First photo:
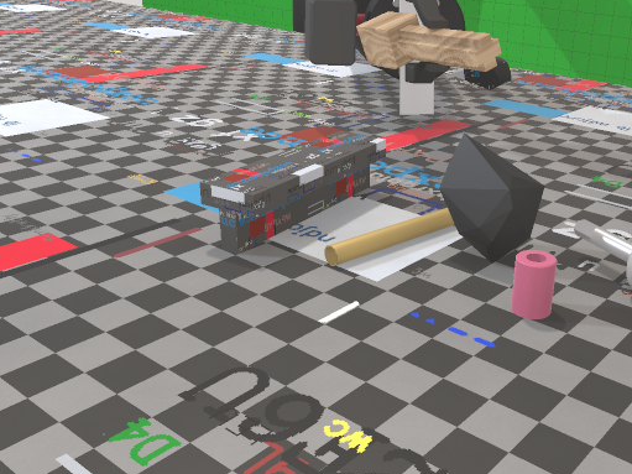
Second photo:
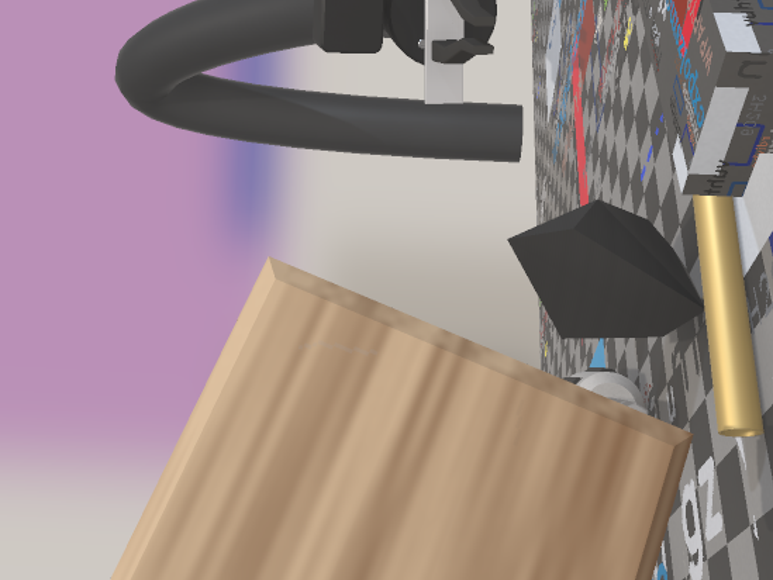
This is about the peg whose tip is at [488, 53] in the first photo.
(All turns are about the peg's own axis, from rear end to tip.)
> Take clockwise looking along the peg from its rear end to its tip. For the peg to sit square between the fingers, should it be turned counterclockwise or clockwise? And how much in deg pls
20° counterclockwise

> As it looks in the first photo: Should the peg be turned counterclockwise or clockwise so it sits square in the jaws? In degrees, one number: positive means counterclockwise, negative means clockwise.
-20

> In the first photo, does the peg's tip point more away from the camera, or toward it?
Toward

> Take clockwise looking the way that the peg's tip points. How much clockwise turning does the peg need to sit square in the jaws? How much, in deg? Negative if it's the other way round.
-20
